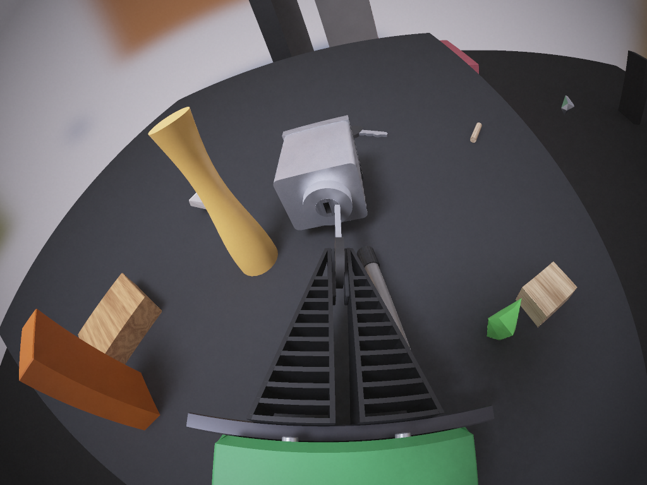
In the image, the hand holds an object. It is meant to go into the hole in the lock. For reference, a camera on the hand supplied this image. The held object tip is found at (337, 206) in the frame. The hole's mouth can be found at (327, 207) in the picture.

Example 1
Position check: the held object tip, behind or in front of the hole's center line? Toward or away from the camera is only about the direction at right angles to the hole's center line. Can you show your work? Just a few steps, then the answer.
Tip at (337, 206), hole at (327, 207)
Gap along the axis ≈ 1.1 mm
Pushed straight in, it lands at (337, 205)
Its miss has a component of 2.2 px toward the viewer
Scale that way ≈ 1.32 px/mm
Offset = 2.2 / 1.32 = 1.7 mm
So: in front
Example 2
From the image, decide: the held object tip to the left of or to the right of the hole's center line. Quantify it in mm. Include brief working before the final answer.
Tip at (337, 206), hole at (327, 207)
Gap along the axis ≈ 1.1 mm
Pushed straight in, it lands at (337, 205)
Its miss has a component of 9.6 px to the right
Scale that way ≈ 1.76 px/mm
Offset = 9.6 / 1.76 = 5.5 mm
So: 5.5 mm right
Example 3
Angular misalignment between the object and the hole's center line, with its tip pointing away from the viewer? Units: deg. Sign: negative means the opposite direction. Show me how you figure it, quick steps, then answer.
If it were straight, the object would be seen about 41° from end-on
It's seen about 39° from end-on
Its rear end leans 41 - 39 = 2° toward the viewer, so its tip points away from the viewer
So: +2
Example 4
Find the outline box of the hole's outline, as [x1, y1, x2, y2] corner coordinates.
[322, 202, 332, 213]
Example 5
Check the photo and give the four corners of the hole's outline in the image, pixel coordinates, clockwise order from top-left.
(322, 203), (328, 202), (332, 212), (326, 213)
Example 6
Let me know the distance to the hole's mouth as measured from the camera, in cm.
16.1 cm
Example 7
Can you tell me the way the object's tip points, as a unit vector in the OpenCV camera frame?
[0.01, -0.72, 0.69]
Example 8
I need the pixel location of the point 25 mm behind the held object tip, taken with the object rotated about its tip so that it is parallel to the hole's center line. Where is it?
(338, 239)
